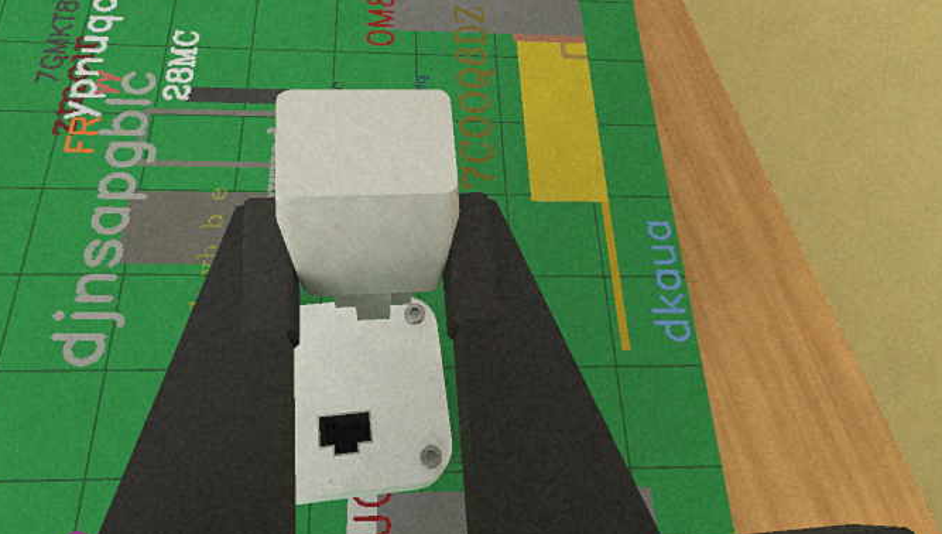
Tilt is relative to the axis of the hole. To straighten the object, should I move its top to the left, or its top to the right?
Top to the left
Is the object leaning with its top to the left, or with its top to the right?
Top to the right
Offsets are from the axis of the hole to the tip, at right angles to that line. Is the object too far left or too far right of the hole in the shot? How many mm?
Right, 8.2 mm
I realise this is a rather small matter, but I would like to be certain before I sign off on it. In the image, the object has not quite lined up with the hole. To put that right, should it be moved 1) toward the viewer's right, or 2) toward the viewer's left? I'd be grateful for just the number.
2
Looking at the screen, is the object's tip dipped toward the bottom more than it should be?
No
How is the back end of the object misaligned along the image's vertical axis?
Tilted down
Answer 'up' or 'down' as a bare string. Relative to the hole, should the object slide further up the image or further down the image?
down
